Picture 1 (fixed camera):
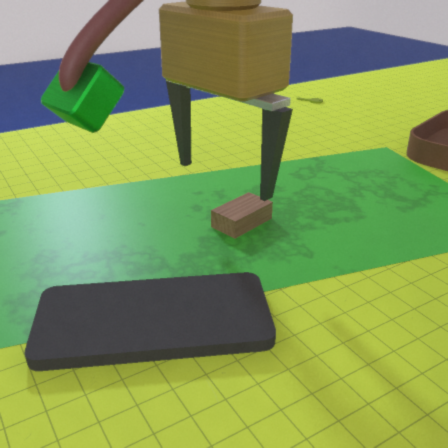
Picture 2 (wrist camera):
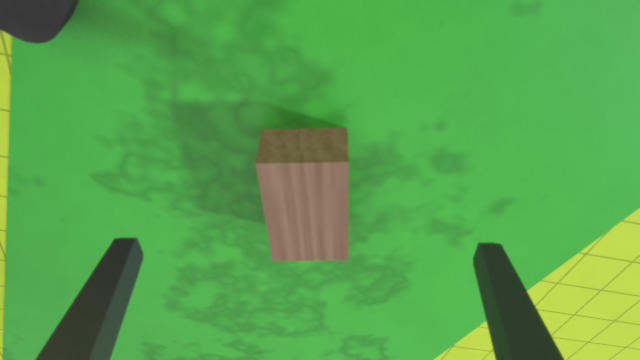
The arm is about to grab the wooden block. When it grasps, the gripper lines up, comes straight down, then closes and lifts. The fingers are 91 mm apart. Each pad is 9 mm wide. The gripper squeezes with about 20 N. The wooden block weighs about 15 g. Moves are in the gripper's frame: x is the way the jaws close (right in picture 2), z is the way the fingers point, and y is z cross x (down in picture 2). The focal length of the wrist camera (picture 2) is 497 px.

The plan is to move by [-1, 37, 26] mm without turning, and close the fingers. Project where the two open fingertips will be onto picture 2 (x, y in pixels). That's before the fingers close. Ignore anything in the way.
[184, 254] and [437, 257]

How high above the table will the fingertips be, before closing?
23 mm

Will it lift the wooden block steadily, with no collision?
No
